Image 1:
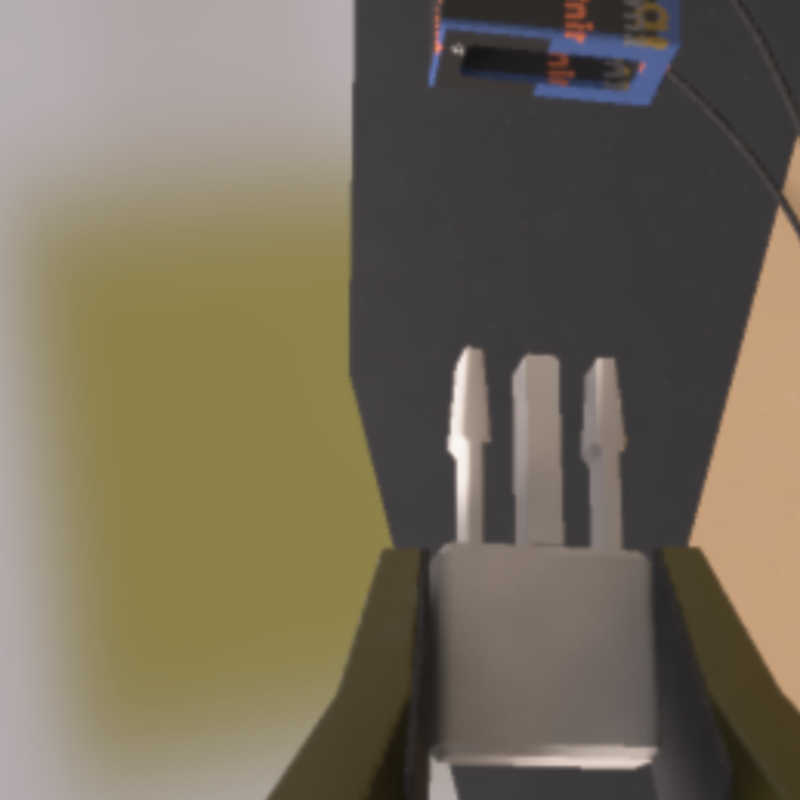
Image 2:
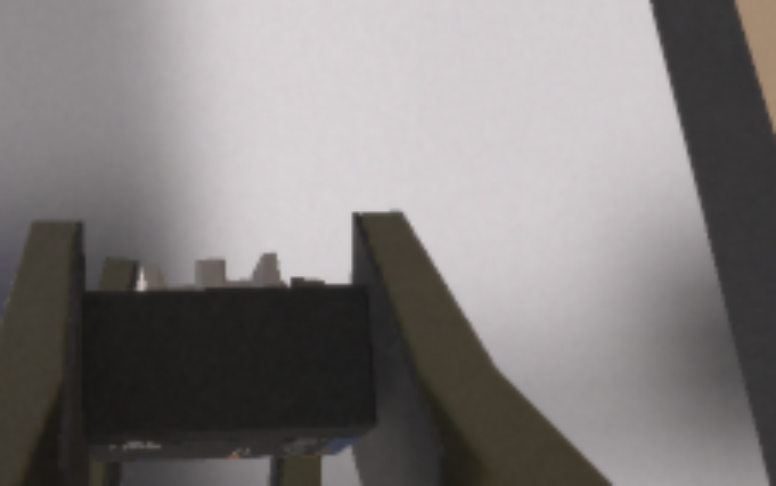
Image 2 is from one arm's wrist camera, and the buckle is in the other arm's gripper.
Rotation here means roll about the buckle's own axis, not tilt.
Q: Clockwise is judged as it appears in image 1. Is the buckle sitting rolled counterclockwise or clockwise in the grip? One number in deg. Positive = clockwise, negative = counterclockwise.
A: 11
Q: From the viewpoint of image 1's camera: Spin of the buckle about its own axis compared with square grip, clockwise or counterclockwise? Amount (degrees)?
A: clockwise, 11°
